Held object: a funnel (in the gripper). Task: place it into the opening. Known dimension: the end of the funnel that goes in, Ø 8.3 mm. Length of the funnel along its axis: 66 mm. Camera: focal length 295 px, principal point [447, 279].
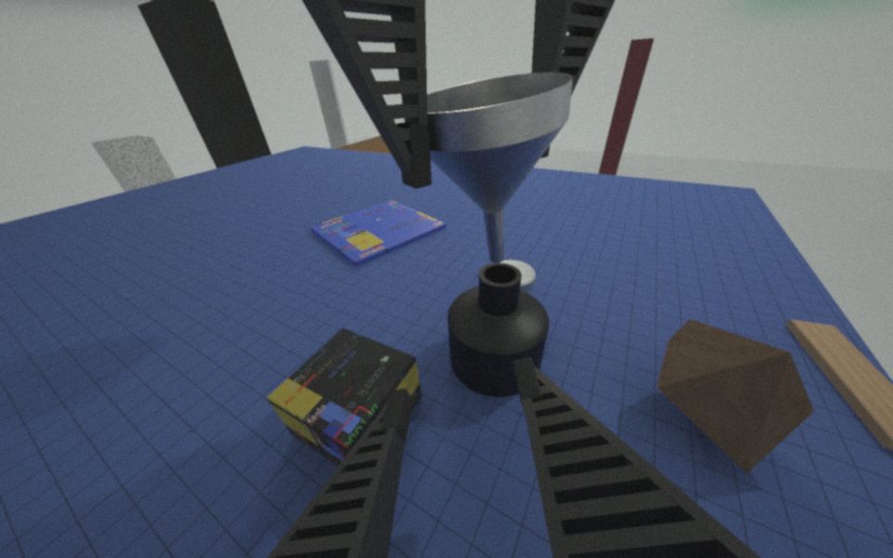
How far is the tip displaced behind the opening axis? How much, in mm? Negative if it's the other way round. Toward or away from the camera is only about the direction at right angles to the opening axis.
-5
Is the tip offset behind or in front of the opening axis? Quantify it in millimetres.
In front, 5 mm
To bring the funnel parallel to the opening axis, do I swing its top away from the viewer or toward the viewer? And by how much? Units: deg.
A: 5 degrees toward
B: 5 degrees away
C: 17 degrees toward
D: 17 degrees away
B
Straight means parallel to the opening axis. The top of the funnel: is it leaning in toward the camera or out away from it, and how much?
In toward the camera, 5 degrees
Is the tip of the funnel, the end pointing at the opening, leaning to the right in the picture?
Yes
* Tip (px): [496, 258]
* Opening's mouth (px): [500, 273]
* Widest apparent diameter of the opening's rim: 33 px
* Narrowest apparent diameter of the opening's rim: 18 px
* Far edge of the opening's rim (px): [500, 265]
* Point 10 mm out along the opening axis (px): [501, 256]
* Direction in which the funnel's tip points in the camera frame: [0.17, 0.76, 0.63]
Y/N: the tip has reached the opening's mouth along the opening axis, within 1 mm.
No
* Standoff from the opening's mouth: 12 mm
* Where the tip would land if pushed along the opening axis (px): [495, 279]
